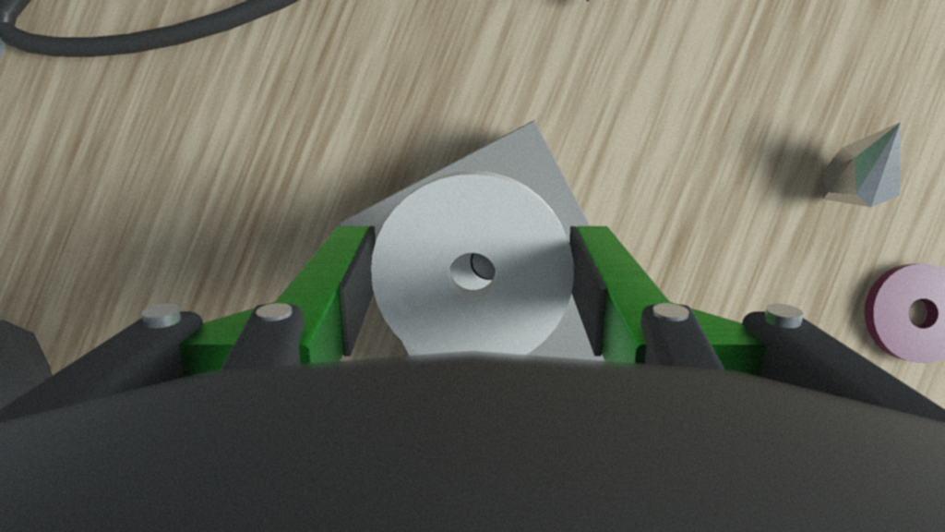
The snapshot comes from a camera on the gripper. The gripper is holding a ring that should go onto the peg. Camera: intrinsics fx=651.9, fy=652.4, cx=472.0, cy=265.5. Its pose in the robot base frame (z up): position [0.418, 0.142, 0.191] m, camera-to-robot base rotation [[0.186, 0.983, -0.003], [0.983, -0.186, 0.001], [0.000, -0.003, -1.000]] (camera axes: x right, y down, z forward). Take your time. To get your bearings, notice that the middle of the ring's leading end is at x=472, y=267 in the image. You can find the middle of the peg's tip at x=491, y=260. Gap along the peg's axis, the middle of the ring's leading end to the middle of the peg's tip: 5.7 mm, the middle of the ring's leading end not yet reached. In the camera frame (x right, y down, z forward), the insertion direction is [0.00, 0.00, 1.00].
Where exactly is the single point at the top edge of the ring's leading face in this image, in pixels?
x=472, y=170
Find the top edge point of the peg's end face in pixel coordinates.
x=491, y=241
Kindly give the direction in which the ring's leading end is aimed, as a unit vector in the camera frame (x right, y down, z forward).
[0.02, -0.27, 0.96]
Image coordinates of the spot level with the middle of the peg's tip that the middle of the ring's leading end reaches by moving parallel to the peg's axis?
x=472, y=267
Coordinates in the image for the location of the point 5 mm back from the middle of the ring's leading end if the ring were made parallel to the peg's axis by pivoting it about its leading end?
x=472, y=267
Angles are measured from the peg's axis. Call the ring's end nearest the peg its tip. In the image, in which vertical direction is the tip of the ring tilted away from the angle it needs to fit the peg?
Up
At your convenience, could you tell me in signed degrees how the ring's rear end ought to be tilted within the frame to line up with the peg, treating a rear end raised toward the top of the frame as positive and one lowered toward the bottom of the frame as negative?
+16°
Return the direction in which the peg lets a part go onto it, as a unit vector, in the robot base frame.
[0.00, 0.00, -1.00]
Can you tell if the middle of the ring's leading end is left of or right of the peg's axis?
Left
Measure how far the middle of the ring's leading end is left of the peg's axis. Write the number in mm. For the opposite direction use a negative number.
4.1
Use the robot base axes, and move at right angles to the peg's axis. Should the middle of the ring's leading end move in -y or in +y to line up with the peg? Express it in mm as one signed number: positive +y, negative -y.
4.3
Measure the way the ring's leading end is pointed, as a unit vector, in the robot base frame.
[-0.27, 0.07, -0.96]
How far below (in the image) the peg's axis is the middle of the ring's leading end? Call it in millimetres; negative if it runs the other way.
1.6
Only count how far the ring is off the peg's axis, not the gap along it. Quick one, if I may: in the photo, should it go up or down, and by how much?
Up, 1.6 mm
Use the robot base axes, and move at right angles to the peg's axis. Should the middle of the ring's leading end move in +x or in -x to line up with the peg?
-x
